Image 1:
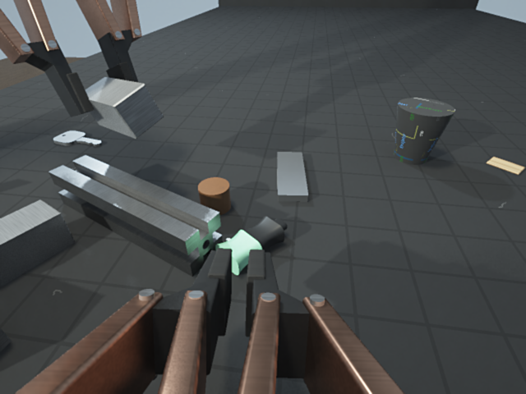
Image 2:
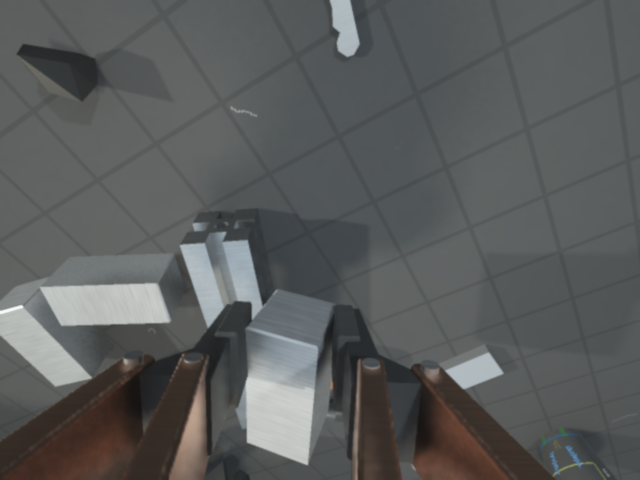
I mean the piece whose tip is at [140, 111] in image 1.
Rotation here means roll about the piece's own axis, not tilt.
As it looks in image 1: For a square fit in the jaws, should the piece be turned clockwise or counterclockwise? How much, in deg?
18.4° clockwise
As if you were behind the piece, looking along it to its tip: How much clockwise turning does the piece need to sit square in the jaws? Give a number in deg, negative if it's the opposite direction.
-18.4
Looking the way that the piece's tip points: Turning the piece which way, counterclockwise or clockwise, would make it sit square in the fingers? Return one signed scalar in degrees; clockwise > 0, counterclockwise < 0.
-18.4
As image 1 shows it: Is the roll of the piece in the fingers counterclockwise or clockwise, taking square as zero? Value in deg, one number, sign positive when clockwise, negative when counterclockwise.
-18.4
